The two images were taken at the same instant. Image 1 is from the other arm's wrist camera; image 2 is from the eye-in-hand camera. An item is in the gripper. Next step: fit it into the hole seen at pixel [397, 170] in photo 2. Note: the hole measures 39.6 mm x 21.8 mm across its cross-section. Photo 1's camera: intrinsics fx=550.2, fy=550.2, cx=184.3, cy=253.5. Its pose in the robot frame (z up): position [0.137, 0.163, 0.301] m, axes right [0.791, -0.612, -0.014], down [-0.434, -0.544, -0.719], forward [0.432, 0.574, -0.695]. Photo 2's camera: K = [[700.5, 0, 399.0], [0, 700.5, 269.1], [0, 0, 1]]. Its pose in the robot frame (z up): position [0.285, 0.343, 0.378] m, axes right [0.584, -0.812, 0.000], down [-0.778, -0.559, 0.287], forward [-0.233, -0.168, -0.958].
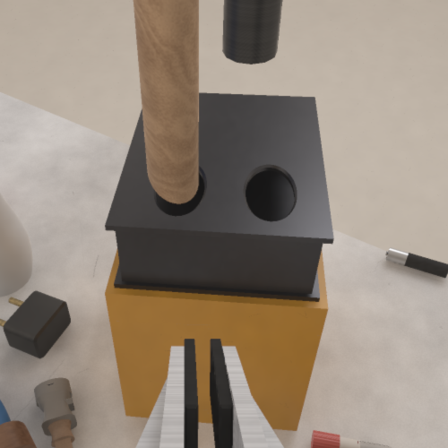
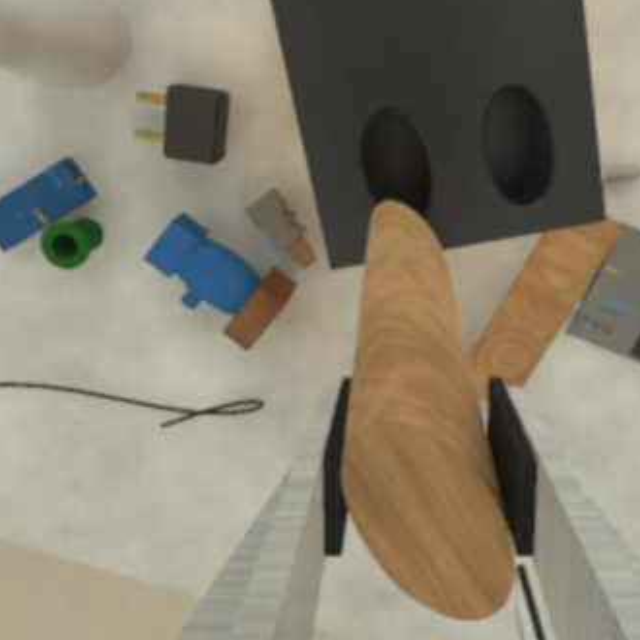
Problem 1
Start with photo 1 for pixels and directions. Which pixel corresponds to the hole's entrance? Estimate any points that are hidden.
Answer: (180, 186)

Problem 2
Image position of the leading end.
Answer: (172, 173)

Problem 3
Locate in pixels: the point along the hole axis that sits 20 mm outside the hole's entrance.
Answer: (179, 149)

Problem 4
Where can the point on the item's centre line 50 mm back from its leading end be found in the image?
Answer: (167, 51)

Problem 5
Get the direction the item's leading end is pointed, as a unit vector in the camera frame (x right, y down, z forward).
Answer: [0.02, 0.69, 0.72]

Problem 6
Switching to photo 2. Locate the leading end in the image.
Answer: (409, 255)

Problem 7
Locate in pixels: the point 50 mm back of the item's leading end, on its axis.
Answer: (414, 320)

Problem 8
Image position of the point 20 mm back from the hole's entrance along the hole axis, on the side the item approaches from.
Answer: (397, 181)

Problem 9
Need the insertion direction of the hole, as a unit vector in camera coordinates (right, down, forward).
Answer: [0.00, -0.29, 0.96]

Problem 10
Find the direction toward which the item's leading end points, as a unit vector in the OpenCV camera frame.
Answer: [-0.01, -0.33, 0.95]

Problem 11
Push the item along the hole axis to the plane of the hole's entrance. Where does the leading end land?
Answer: (408, 236)

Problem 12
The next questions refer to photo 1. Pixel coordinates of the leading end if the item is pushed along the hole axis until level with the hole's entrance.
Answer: (174, 218)

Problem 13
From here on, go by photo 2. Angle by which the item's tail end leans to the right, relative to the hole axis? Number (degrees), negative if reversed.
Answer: 1

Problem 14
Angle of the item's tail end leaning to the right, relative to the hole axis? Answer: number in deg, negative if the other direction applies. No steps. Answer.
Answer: 1

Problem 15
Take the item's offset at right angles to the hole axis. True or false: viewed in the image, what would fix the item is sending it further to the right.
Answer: False

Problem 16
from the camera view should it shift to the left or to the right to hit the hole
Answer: to the left

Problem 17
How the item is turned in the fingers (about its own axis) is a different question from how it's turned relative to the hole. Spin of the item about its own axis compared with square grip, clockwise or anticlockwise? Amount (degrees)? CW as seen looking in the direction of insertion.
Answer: Anticlockwise, 28°

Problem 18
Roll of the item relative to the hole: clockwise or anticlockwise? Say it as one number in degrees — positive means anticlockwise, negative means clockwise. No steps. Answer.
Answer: 17

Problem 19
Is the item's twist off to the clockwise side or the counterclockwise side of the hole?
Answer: counterclockwise

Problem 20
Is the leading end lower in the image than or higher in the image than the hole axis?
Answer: Lower

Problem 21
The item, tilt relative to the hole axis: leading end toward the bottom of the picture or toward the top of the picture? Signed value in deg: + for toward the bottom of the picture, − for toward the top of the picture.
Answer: -2

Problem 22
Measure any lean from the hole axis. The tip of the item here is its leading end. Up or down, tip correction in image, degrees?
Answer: Down 2°
